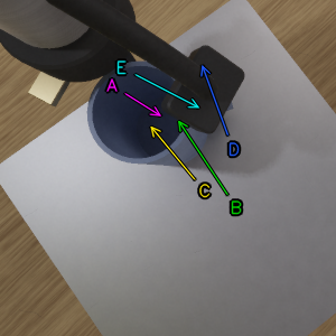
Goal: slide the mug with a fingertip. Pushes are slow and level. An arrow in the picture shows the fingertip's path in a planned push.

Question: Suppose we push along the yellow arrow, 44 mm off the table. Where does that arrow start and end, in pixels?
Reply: From [194, 179] to [151, 127]

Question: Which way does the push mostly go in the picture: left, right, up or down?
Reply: up

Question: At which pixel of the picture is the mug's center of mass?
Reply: [166, 120]

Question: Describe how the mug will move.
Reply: It slides, and turns clockwise by about 25° (seen from above).
